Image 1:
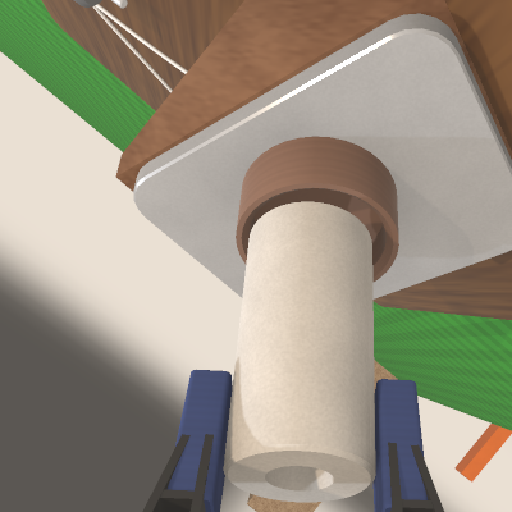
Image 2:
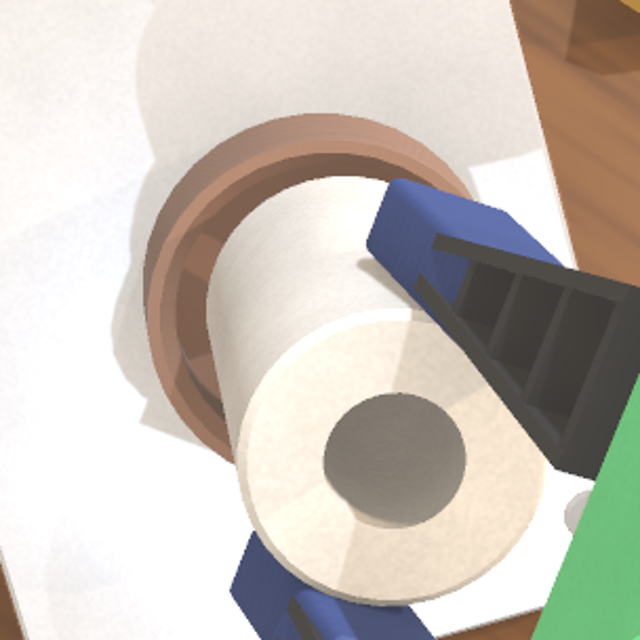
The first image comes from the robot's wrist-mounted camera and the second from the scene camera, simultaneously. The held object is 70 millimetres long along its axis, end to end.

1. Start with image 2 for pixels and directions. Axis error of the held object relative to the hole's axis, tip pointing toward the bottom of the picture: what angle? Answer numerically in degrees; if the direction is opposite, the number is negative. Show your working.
Tip at (344, 308)
50 mm back along its center line: (379, 413)
If it were straight, that would be at (378, 413)
The difference has a component of 0.4 px toward the bottom of the picture
At about 8.19 px/mm, that's 0.4 / 8.19 = 0.0 mm
Its tail end leans asin(0.0 / 50) = 0° that way
So: 0

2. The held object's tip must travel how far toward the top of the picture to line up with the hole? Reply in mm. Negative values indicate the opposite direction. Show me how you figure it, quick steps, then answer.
Tip at (344, 308), hole at (330, 316)
Gap along the axis ≈ 1.7 mm
Pushed straight in, it lands at (342, 305)
Its miss has a component of 10.3 px toward the top of the picture
Scale that way ≈ 7.48 px/mm
Offset = 10.3 / 7.48 = 1.4 mm
So: -1.4

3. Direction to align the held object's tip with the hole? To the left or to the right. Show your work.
Tip at (344, 308), hole at (330, 316)
Gap along the axis ≈ 1.7 mm
Pushed straight in, it lands at (342, 305)
Its miss has a component of 12.9 px to the right
Scale that way ≈ 7.79 px/mm
Offset = 12.9 / 7.79 = 1.7 mm
So: left
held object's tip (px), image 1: (310, 248)
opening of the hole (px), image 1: (317, 246)
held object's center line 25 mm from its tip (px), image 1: (307, 320)
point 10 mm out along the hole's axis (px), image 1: (316, 273)
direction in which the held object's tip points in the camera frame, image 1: [0.02, -0.88, 0.48]
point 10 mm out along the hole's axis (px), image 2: (336, 336)
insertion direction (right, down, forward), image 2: [-0.20, -0.26, 0.94]
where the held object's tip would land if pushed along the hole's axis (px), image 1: (311, 243)
